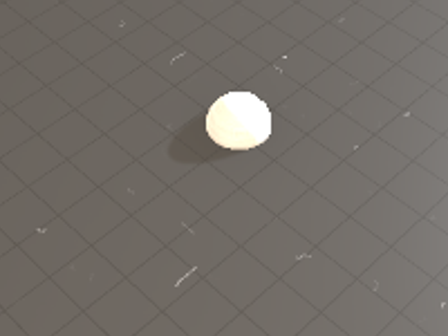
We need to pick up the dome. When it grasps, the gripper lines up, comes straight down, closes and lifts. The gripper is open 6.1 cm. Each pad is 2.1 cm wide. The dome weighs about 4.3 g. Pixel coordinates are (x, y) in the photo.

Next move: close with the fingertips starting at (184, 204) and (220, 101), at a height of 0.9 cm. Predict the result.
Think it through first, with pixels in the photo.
Way in: a finger hits the dome at (240, 97).
Answer: A finger hits the dome on the way in.
